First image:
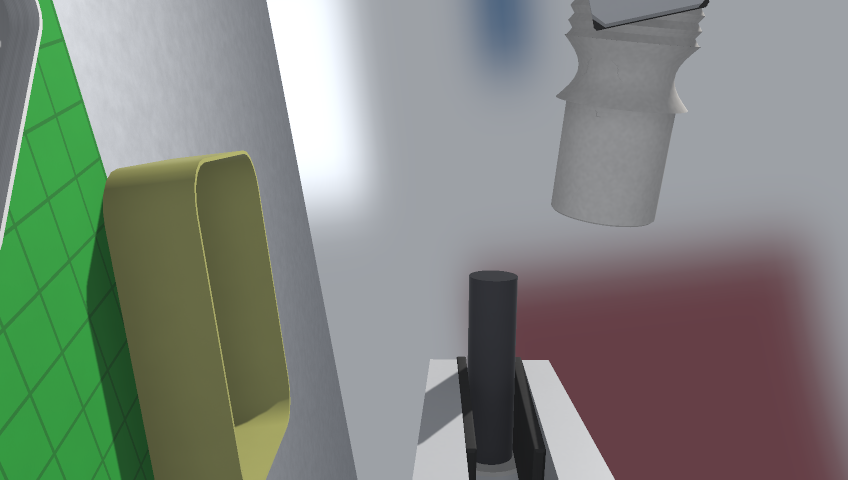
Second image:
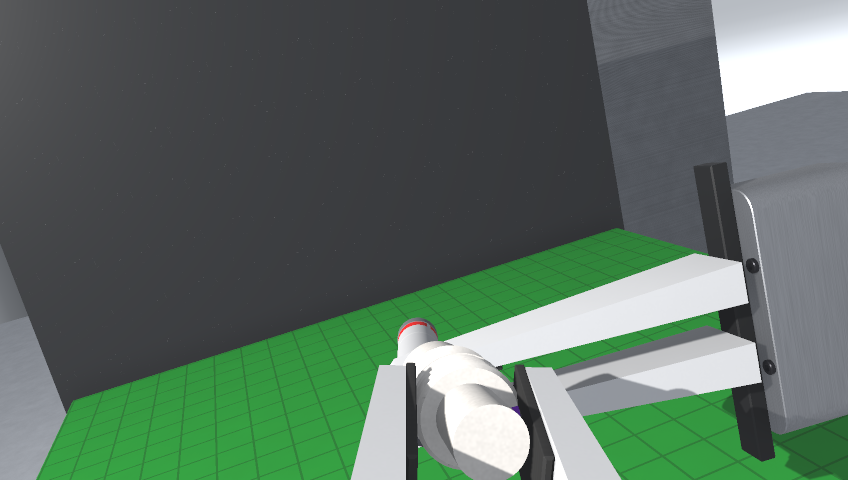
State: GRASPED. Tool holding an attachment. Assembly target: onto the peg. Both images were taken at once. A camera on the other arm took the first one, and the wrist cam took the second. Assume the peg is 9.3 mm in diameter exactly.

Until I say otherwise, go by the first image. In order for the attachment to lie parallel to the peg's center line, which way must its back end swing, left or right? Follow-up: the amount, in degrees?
Left, 6°
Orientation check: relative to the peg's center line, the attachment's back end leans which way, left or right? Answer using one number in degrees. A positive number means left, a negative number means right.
-6
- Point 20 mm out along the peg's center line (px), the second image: x=427, y=461
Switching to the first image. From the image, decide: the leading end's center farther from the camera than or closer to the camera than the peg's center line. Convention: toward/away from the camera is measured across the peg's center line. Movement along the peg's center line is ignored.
Closer
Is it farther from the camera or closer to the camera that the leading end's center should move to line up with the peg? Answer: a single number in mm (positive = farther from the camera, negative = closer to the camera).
+3.3
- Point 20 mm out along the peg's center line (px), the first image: x=495, y=171
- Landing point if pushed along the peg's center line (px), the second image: x=434, y=361
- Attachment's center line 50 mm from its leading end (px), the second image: x=481, y=431
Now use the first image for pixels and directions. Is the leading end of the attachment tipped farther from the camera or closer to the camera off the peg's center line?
Farther
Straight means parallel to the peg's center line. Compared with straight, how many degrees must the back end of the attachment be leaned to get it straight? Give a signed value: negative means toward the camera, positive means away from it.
+7°
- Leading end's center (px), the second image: x=436, y=376
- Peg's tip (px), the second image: x=424, y=430
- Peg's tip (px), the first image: x=493, y=275
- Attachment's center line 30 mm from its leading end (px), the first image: x=631, y=39
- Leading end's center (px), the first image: x=601, y=212
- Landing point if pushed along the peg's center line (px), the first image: x=598, y=284
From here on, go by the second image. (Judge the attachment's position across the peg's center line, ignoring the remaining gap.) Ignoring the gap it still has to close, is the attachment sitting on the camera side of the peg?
Yes
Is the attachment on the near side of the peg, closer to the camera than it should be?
Yes
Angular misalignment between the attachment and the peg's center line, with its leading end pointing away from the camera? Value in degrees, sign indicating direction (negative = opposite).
+5
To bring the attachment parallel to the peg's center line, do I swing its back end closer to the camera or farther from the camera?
Farther
